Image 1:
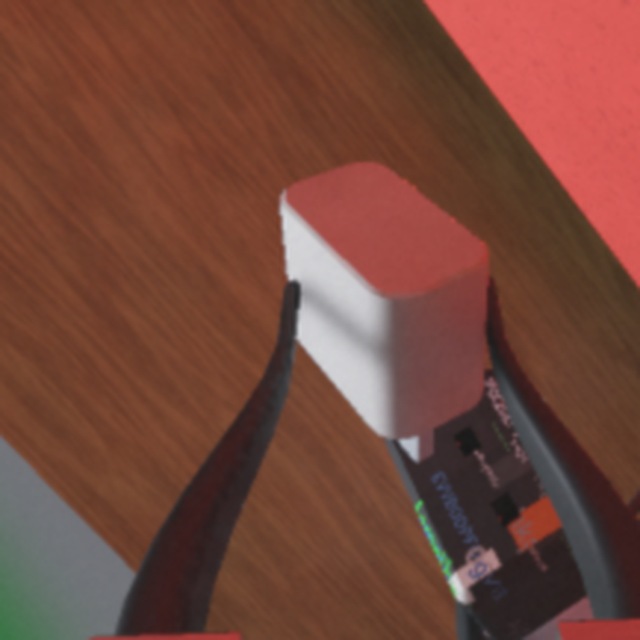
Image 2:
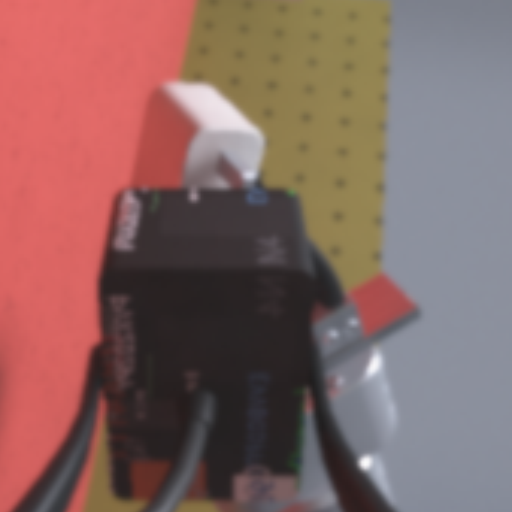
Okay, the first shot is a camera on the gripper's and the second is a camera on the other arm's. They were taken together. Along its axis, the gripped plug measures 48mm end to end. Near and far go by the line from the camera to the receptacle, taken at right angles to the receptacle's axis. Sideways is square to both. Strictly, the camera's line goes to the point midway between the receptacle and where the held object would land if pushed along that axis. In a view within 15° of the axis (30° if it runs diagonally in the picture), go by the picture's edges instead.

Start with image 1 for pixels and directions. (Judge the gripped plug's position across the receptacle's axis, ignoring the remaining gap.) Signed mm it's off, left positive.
10.8 mm
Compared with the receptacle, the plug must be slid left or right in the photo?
Right
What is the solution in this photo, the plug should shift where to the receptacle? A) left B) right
B
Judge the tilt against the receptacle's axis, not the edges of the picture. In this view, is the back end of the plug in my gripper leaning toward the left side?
No
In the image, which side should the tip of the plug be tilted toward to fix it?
Right
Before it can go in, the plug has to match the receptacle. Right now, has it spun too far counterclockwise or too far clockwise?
counterclockwise
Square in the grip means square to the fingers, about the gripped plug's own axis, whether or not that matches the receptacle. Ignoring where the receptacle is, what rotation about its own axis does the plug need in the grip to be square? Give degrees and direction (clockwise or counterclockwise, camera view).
32° clockwise
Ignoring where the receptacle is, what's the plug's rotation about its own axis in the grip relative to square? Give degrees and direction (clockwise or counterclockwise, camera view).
32° counterclockwise
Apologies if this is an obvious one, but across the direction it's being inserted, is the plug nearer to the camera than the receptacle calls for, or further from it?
nearer
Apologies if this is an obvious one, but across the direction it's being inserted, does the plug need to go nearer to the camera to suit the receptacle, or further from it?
further
